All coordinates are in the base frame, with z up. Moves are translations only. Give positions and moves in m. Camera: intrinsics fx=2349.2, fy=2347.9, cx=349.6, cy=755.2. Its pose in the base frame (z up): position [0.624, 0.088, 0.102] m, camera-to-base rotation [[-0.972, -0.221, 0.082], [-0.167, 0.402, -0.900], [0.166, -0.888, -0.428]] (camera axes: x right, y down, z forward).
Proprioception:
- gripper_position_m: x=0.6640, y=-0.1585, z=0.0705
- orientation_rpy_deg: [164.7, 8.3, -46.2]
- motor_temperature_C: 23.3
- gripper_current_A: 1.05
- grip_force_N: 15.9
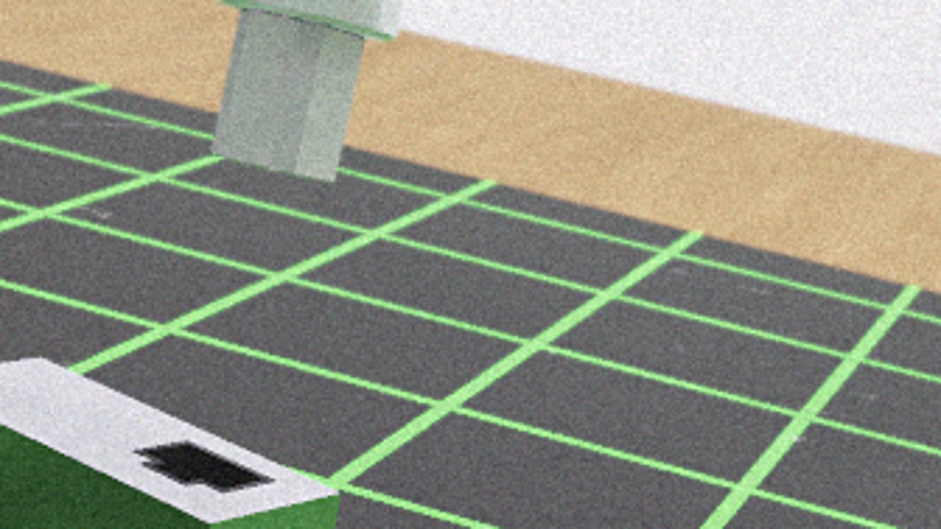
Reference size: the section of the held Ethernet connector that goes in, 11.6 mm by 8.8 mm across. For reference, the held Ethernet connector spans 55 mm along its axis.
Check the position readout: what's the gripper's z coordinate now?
0.0705 m
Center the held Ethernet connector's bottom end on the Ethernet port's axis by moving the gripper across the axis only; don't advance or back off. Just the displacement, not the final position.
x=0.0023, y=0.0009, z=0.0000
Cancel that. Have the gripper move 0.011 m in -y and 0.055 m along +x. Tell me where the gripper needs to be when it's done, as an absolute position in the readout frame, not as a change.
x=0.7190, y=-0.1695, z=0.0705
